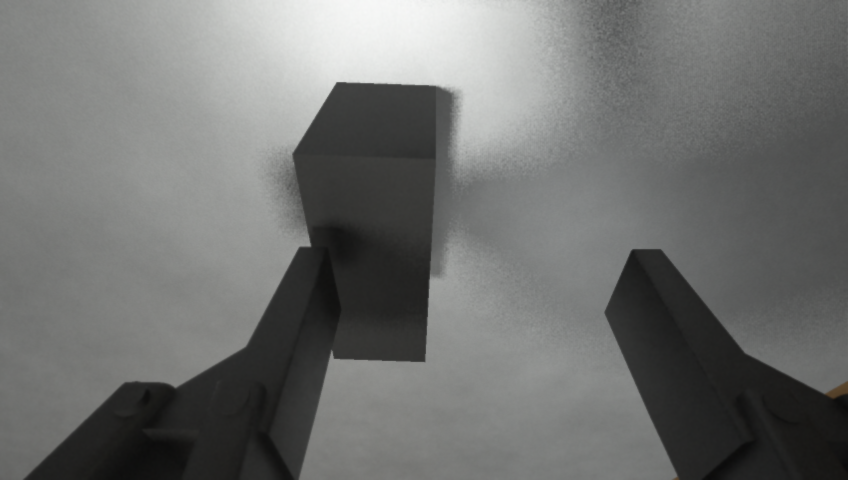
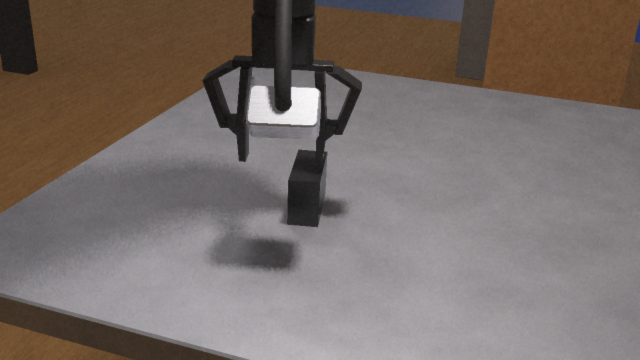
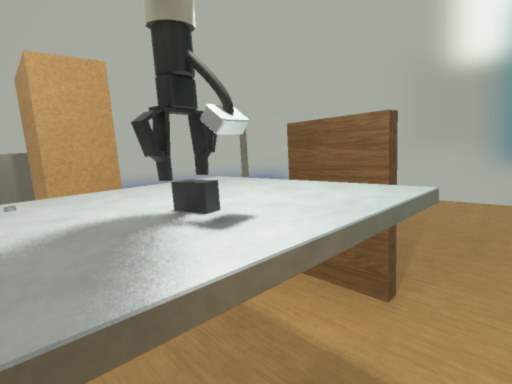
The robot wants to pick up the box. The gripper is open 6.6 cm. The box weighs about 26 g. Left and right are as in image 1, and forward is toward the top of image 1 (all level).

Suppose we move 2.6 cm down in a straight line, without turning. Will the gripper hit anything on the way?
Yes.
